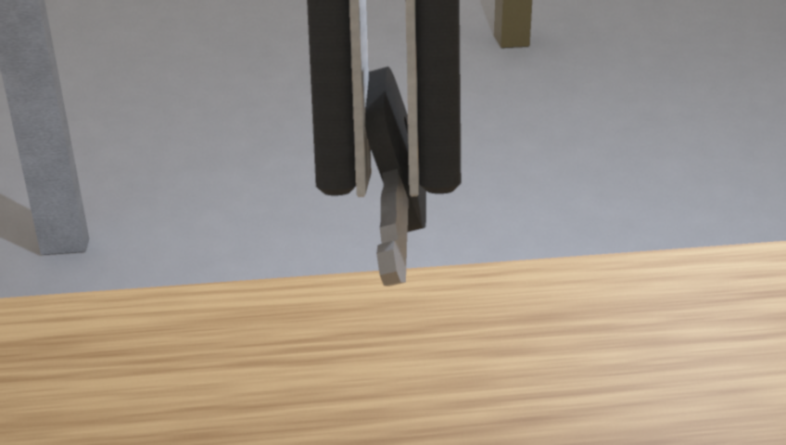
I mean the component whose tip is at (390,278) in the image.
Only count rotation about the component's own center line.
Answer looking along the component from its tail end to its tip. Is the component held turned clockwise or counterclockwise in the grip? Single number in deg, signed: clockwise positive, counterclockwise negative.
+15
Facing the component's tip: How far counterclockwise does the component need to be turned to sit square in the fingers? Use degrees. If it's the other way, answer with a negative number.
-15
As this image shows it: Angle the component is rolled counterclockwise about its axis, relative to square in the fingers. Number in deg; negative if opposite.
+15
